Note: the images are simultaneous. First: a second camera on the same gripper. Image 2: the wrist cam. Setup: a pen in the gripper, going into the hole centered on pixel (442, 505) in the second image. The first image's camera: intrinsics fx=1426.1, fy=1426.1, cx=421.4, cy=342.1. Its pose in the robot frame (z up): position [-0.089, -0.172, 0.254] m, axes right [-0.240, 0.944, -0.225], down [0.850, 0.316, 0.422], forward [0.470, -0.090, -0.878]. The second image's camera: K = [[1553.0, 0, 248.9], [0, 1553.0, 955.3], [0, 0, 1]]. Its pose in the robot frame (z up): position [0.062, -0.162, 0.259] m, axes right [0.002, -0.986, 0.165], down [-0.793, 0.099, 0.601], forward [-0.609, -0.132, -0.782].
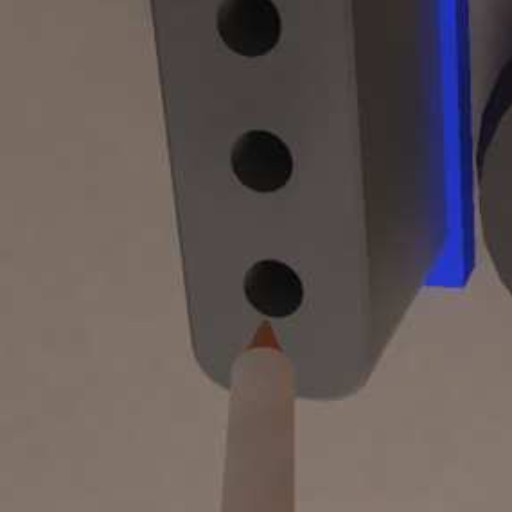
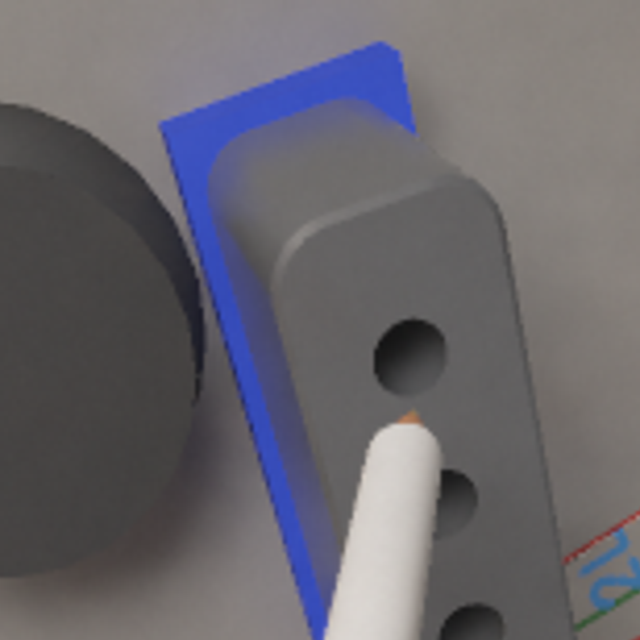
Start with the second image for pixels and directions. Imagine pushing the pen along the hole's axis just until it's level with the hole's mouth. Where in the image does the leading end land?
(384, 376)
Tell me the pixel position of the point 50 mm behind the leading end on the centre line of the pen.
(377, 612)
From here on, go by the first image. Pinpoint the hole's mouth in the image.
(261, 161)
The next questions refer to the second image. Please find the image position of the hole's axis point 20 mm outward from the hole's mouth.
(488, 569)
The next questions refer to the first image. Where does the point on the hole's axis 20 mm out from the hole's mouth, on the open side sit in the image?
(209, 211)
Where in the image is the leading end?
(265, 321)
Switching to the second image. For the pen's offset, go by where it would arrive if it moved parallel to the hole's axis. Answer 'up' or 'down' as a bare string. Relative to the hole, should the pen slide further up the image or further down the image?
down
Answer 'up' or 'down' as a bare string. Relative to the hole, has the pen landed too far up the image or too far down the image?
up
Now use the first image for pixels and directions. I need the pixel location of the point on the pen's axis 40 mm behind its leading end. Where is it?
(258, 492)
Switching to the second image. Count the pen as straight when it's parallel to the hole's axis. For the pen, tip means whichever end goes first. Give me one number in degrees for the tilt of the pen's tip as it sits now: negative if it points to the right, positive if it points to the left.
-18°
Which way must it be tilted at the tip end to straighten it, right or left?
left
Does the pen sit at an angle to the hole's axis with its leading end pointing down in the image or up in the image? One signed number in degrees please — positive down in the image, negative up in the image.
-1
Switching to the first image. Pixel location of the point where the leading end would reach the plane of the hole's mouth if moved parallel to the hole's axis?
(295, 283)
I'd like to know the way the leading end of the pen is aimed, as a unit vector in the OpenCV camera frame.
[-0.08, -0.48, 0.87]
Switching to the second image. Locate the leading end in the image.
(412, 413)
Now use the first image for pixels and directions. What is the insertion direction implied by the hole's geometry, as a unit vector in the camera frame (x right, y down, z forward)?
[0.23, -0.42, 0.88]
